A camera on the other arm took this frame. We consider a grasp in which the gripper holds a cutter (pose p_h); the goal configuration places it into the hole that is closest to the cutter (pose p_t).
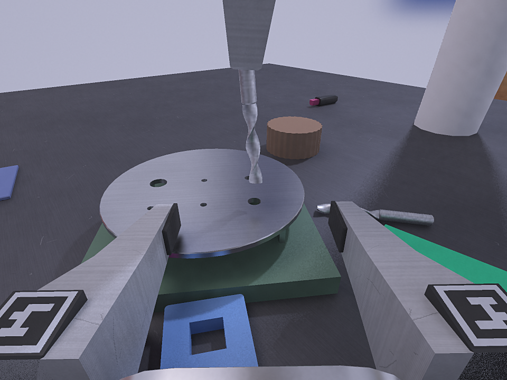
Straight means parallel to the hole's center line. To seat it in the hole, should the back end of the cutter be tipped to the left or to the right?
right

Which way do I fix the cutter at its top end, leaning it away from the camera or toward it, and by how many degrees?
Toward the camera, 3°

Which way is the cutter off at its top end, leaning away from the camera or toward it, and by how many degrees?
Away from the camera, 3°
